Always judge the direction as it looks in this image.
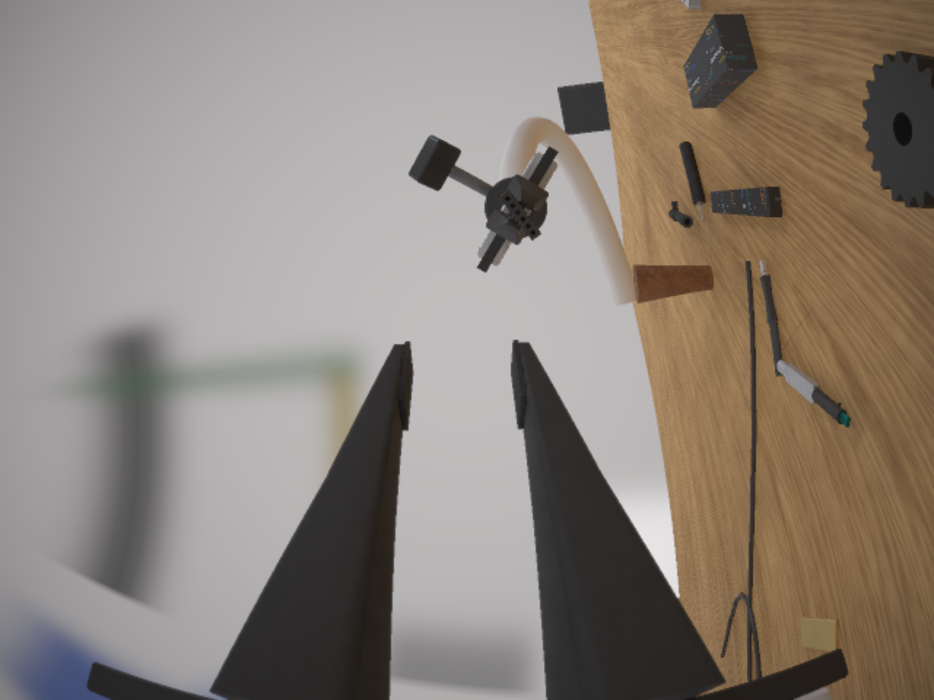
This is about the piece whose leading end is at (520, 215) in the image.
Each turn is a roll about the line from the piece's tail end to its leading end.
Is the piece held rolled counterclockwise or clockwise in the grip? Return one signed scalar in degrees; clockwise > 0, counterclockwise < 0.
23
